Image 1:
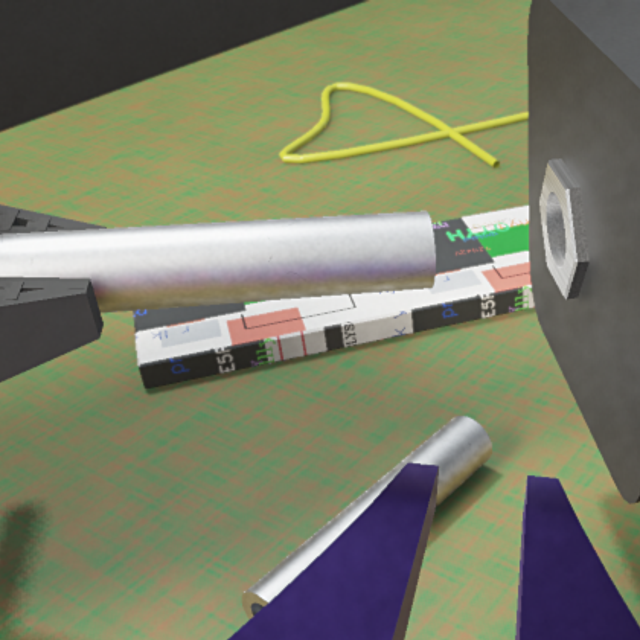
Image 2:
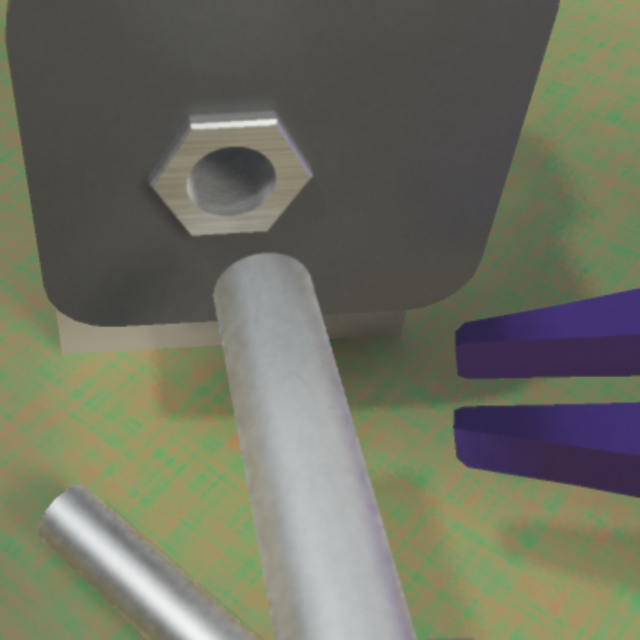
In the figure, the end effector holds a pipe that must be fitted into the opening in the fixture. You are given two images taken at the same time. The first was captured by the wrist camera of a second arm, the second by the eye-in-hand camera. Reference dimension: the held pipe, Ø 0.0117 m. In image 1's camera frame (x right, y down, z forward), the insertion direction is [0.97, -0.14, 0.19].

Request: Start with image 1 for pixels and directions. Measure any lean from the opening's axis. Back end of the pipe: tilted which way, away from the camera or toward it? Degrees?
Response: Toward the camera, 3°

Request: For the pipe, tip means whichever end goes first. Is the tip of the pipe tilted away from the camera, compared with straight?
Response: Yes

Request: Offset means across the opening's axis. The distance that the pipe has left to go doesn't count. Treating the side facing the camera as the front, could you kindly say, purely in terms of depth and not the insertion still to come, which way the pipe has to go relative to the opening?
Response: Toward the back

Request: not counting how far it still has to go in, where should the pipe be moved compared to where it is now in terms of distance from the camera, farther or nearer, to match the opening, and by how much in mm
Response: farther, 1 mm

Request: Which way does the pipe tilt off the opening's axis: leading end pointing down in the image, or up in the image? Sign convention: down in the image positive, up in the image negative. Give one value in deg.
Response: 3

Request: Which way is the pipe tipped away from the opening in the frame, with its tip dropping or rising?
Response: dropping
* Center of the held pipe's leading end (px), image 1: (428, 249)
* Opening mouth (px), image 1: (555, 230)
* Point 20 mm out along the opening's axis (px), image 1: (429, 245)
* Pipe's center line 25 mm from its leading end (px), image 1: (258, 260)
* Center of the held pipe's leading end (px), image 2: (262, 291)
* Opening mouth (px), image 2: (231, 182)
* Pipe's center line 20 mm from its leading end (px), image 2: (292, 418)
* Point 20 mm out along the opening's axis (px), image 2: (249, 289)
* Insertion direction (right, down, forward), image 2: [-0.04, -0.74, 0.67]
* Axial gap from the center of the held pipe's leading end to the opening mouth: 20 mm
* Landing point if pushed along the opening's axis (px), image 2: (243, 181)
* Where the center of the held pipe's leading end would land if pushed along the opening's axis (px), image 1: (558, 234)

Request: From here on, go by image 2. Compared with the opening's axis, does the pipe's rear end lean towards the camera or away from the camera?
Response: Towards

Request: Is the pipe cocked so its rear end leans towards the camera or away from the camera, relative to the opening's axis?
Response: Towards

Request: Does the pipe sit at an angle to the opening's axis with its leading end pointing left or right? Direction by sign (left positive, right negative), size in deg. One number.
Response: 2

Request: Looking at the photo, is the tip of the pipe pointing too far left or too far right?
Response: It's pointing too far left.
